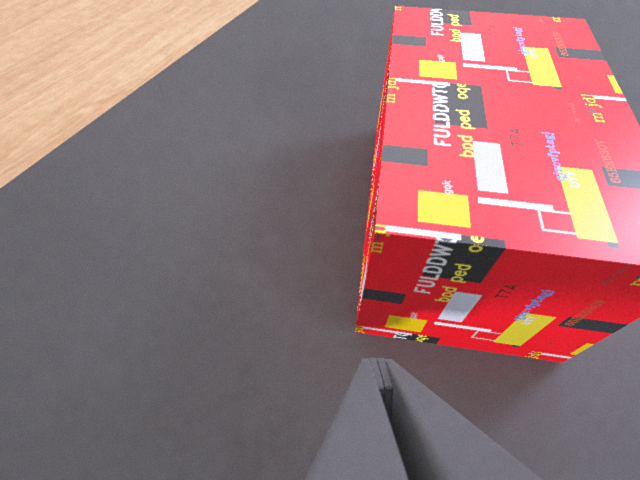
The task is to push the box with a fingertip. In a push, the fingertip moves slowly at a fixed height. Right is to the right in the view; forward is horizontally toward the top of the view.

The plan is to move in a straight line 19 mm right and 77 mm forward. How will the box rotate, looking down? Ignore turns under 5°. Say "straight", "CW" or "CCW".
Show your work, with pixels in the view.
The push goes from (375, 382) to (404, 200).
In the view, it goes mostly up.
The center of mass is at (472, 171). Projected to the push's height, it's at (484, 146).
The push's line passes left of the center of mass.
Pushing up, left of the center of mass, turns it clockwise.
Answer: CW

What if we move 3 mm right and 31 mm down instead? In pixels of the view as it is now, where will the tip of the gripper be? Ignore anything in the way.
(374, 403)

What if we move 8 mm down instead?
(372, 388)

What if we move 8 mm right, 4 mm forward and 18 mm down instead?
(390, 383)

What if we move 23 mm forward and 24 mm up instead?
(378, 282)
